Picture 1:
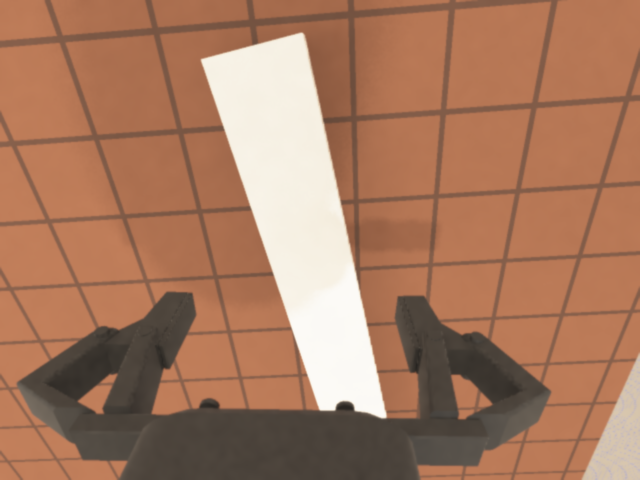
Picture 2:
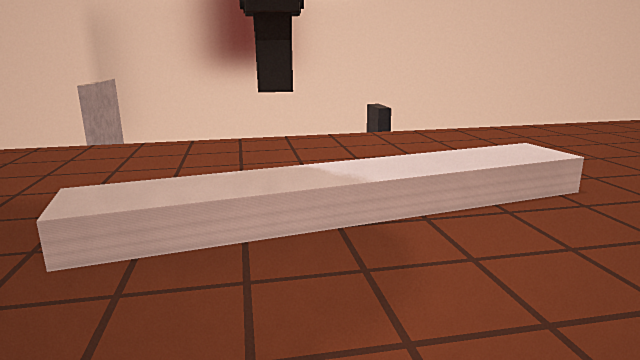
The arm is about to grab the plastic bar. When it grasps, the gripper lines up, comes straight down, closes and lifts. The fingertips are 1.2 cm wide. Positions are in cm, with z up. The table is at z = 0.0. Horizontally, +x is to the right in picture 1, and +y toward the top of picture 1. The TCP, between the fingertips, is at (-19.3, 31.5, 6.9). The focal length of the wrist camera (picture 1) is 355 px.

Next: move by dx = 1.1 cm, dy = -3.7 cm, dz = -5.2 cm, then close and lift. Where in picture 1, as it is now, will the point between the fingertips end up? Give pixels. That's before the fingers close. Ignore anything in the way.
(321, 301)

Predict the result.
It's held firmly, and lifts cleanly.
